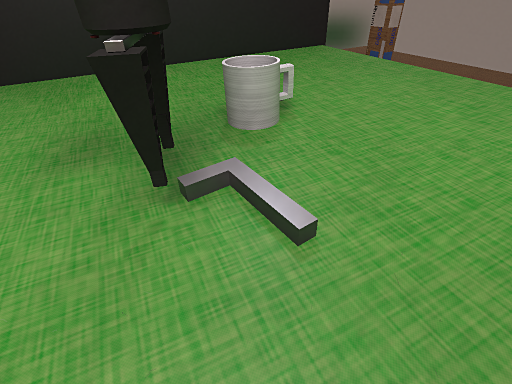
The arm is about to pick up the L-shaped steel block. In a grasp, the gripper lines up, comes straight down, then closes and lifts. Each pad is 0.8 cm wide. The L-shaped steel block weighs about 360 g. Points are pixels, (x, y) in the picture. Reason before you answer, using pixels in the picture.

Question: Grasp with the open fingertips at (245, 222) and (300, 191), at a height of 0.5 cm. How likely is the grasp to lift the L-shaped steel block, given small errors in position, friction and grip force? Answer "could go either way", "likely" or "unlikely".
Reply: Way in: clear.
The fingers overlap it by 1.1 cm from their tips.
Width at the pads: 1.7 cm
Once gripped, the pads press on it head-on.
Weight: about 360 g
Center of mass: (245, 190), 3.0 cm horizontally from the middle of where it's gripped
The pads can hold that.
Answer: likely
